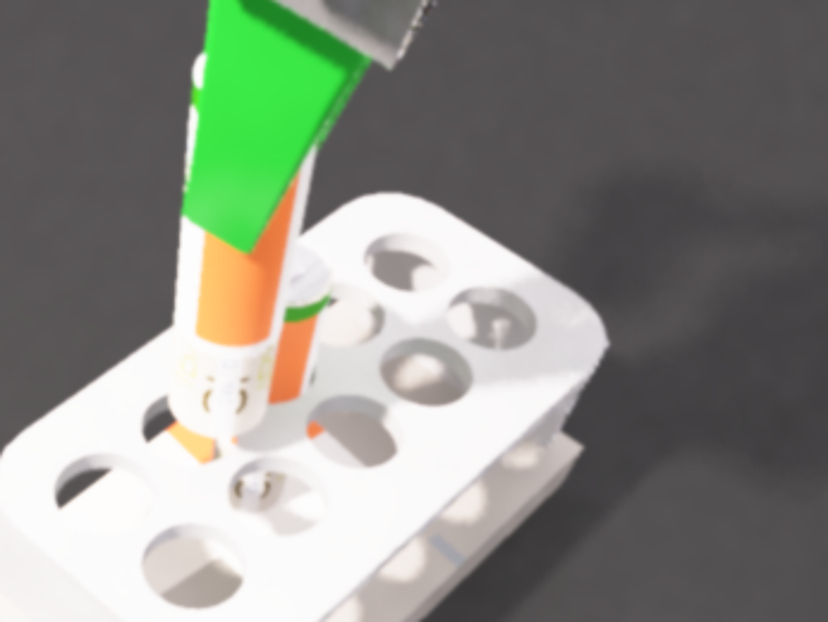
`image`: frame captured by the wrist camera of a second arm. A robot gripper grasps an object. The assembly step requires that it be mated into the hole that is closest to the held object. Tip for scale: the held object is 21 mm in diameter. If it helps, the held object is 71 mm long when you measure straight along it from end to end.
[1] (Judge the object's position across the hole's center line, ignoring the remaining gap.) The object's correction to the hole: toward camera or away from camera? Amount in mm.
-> Away from camera, 1.7 mm.
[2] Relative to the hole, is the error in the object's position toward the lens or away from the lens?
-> Toward the lens
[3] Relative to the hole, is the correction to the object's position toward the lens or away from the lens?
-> Away from the lens
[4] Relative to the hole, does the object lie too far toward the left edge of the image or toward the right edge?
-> It lies too far toward the right edge.
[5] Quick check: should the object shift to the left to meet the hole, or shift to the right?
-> It should shift to the left.
